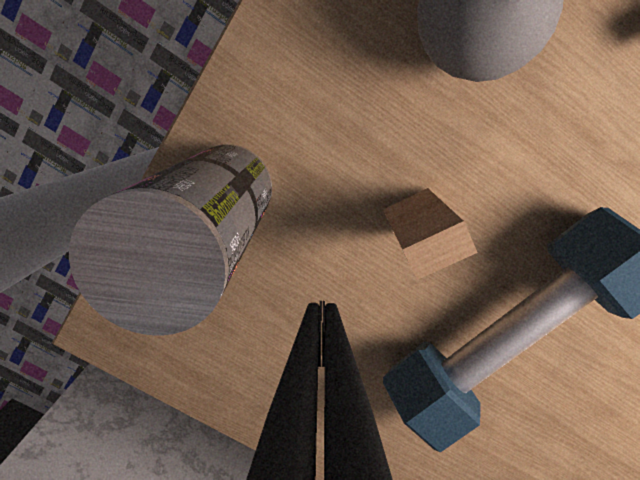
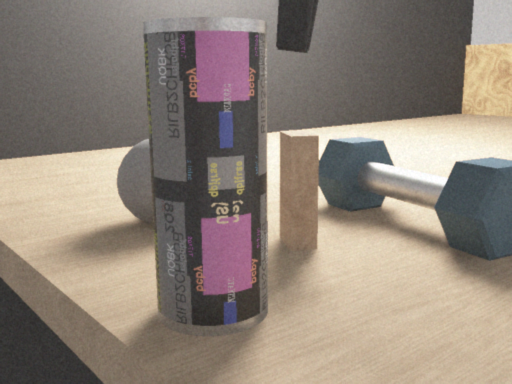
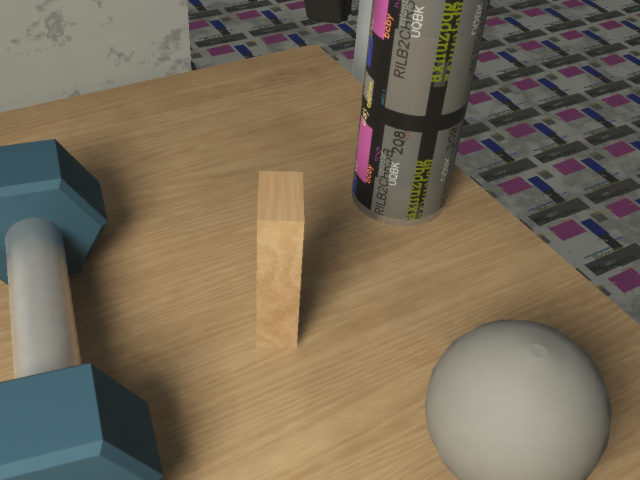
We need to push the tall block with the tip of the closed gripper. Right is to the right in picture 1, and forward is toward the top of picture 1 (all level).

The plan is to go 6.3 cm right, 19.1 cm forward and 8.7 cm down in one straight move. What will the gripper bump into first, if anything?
Nothing
